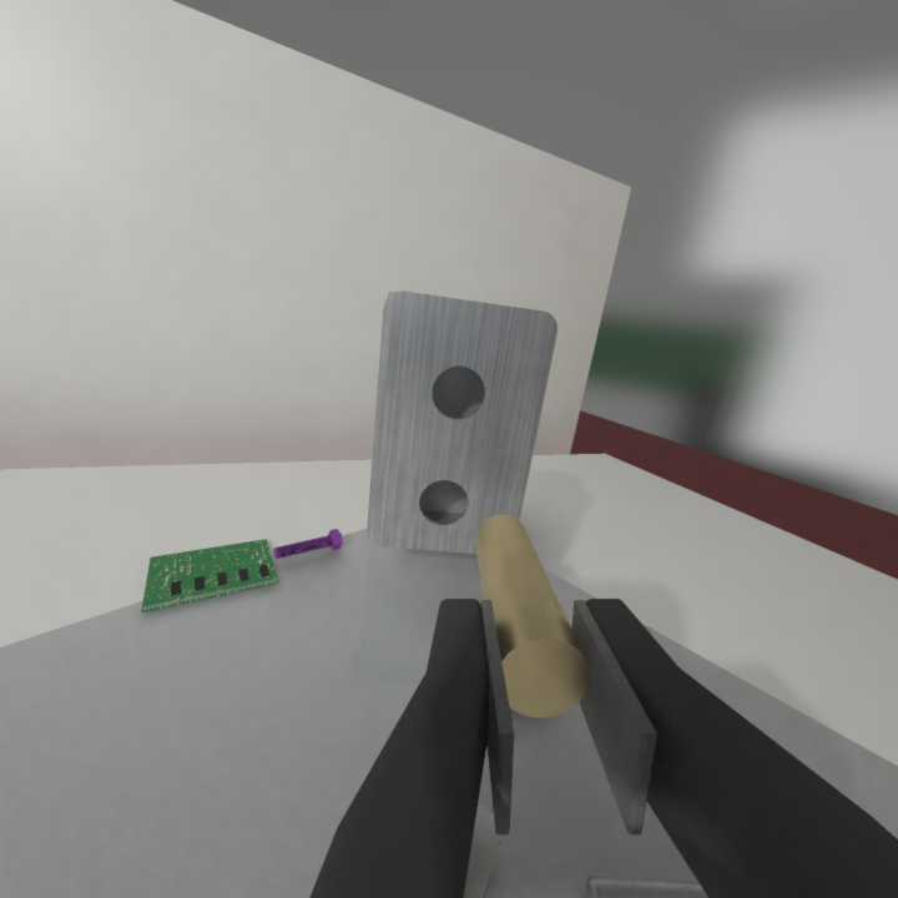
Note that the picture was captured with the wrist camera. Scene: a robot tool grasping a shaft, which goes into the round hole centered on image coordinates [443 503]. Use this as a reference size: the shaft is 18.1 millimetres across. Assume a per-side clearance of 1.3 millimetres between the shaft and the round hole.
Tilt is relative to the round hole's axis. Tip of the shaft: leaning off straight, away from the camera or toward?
Away
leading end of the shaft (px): (501, 539)
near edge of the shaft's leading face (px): (495, 515)
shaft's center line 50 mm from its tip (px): (531, 640)
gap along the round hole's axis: 32.1 mm
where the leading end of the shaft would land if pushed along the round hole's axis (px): (486, 499)
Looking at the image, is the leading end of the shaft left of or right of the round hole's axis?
right
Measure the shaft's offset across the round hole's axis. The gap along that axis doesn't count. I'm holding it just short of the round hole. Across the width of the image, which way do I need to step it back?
To the left.
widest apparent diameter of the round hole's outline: 49 px
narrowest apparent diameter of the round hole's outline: 44 px
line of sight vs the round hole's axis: 25.6 degrees
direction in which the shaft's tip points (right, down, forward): [0.00, -0.22, 0.98]
